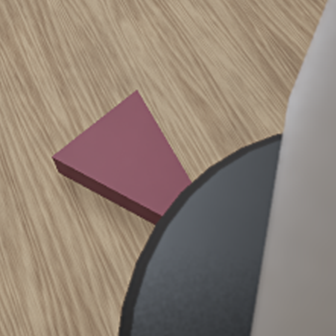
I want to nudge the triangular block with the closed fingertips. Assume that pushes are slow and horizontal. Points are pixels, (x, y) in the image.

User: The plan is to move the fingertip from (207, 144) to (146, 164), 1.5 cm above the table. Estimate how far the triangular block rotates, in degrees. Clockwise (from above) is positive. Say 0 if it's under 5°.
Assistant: 0

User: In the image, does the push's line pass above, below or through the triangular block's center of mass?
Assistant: Through it

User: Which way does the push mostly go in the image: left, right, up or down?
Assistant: left
